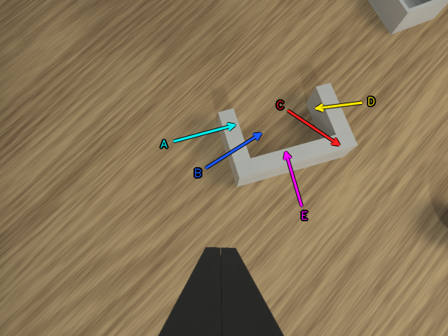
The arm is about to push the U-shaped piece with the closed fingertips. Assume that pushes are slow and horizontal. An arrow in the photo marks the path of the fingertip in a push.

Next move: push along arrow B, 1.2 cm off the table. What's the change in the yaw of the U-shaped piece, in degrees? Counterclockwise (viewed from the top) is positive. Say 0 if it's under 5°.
-11
